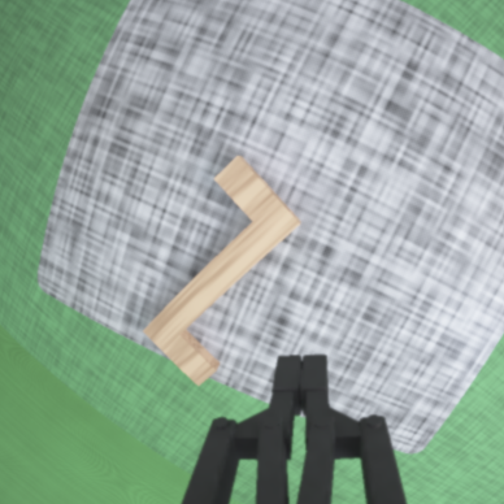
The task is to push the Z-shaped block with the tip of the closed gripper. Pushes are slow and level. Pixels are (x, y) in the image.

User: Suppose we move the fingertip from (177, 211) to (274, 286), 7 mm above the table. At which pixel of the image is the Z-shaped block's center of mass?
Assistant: (215, 279)

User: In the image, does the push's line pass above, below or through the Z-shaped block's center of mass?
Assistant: Above it

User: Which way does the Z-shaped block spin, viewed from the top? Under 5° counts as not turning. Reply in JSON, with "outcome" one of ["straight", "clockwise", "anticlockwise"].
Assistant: {"outcome": "clockwise"}
